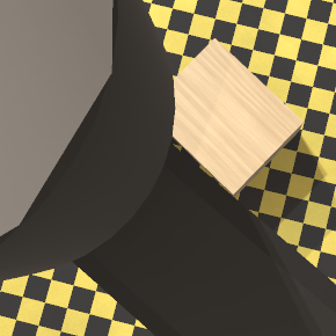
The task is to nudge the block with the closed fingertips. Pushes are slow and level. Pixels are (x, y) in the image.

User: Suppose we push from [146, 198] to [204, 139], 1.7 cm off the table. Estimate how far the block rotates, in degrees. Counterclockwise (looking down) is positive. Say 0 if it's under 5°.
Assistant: 0
